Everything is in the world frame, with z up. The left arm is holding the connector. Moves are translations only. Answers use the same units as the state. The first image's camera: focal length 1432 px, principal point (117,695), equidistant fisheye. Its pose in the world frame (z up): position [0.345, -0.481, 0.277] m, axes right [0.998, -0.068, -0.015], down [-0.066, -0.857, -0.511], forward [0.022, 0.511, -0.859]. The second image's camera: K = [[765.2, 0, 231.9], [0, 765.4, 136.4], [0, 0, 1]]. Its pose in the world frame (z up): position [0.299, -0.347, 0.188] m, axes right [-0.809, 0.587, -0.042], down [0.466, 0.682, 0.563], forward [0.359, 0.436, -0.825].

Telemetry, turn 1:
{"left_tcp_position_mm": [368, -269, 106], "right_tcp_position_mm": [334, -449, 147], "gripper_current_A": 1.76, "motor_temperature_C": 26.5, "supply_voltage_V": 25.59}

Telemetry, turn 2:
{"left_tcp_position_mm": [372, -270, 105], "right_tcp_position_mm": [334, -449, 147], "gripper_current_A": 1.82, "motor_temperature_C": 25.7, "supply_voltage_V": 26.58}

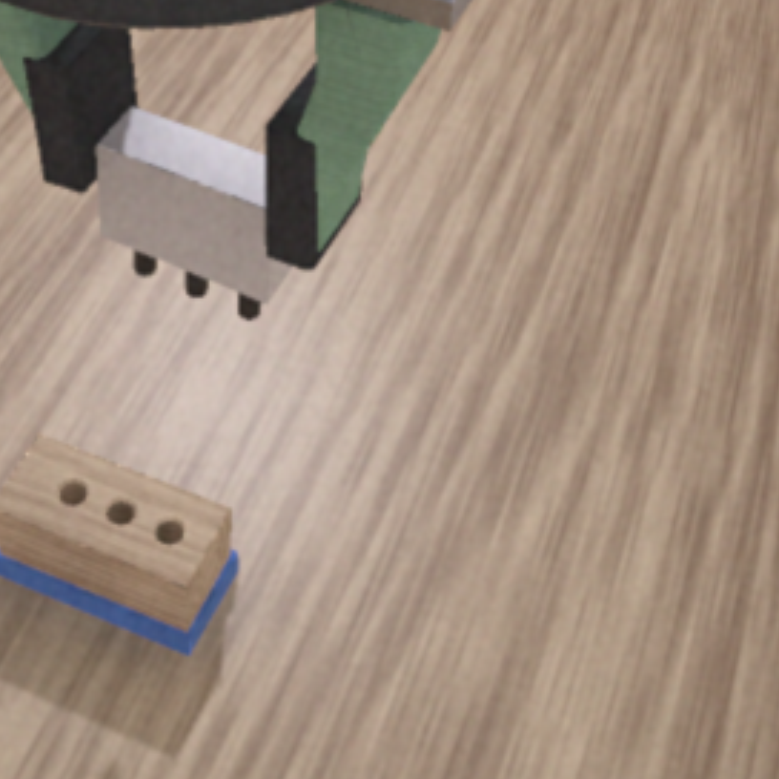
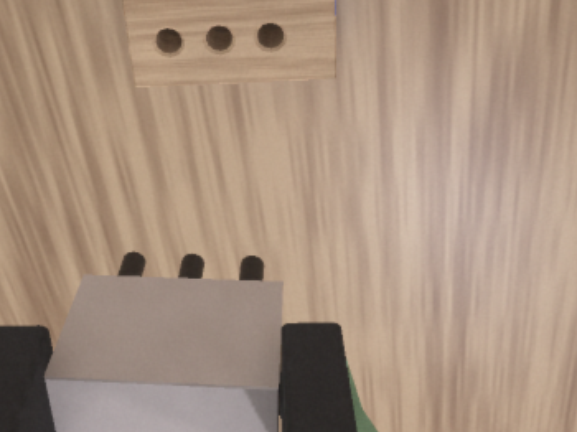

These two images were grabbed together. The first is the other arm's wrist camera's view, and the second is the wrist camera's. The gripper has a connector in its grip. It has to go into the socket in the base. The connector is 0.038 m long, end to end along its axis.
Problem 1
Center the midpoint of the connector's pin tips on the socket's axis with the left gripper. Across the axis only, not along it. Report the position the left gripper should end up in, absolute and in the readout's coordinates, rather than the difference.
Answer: [352, -293, 102]

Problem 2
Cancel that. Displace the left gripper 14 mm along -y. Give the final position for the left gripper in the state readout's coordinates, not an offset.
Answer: [372, -284, 105]

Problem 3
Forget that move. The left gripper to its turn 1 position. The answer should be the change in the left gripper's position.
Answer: [-4, 1, 1]
